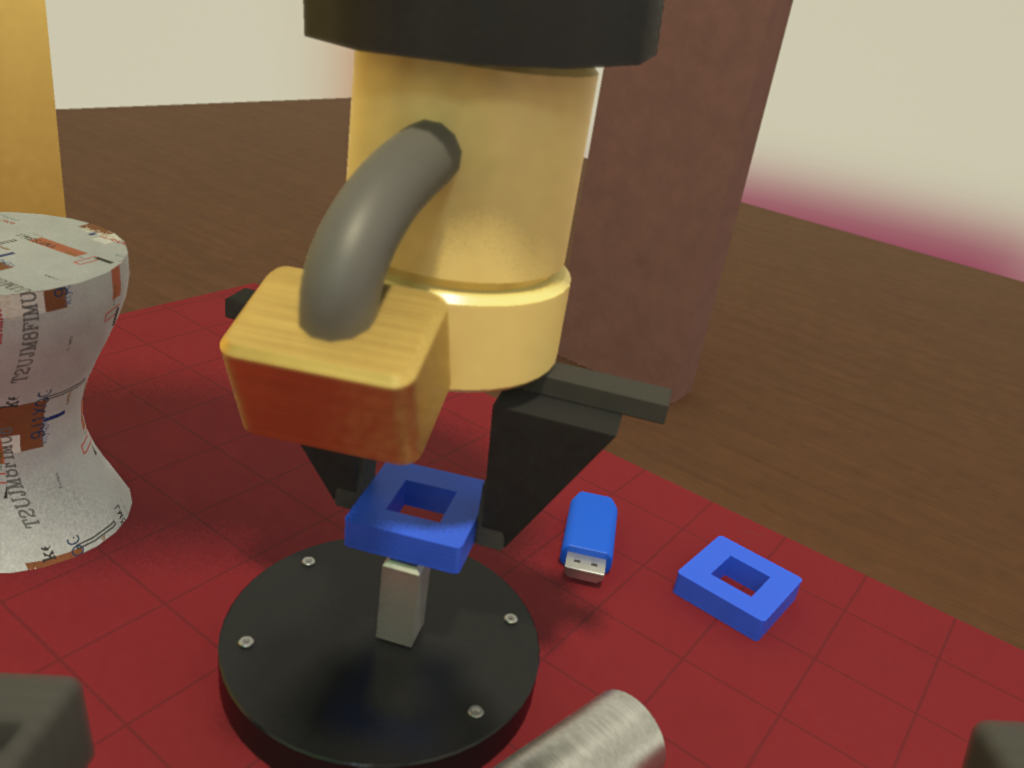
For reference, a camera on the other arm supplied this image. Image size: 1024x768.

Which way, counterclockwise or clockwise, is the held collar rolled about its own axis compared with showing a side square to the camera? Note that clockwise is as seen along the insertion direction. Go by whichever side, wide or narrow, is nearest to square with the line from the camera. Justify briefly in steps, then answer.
Across its leading end, its midline runs from (366, 512) to (475, 539)
Square to the camera, that would run from (362, 522) to (478, 528)
So it's rolled about 17° clockwise
Answer: clockwise
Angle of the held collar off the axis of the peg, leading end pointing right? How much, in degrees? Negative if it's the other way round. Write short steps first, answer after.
Leading end at (420, 525)
10 mm back along its center line: (422, 497)
If it were straight, that would be at (423, 497)
The difference has a component of 1.2 px left
At about 3.51 px/mm, that's 1.2 / 3.51 = 0.3 mm
Its top leans asin(0.3 / 10) = 2° that way, so its leading end points right
Answer: 2
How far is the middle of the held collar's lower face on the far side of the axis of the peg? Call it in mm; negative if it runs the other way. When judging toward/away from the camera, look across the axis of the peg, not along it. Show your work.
Leading end at (420, 525), peg at (408, 555)
Gap along the axis ≈ 2.0 mm
Pushed straight on, it lands at (419, 531)
Its miss has a component of 24.5 px farther from the camera
Scale that way ≈ 2.16 px/mm
Offset = 24.5 / 2.16 = 11.3 mm
Answer: 11.3
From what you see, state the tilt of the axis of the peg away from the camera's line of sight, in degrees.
52
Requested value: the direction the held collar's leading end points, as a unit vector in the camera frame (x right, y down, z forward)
[-0.10, 0.88, 0.46]
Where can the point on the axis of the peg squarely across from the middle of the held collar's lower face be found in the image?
(408, 549)
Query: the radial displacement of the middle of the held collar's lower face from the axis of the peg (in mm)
11.6
